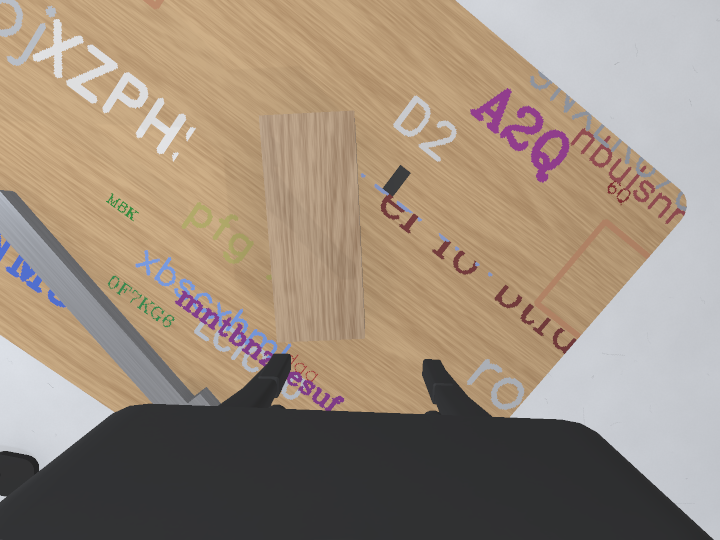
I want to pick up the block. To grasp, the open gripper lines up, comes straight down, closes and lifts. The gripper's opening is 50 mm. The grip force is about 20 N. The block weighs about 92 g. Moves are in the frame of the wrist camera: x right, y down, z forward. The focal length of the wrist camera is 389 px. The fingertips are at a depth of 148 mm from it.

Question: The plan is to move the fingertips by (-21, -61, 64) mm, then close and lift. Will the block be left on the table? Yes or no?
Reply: No
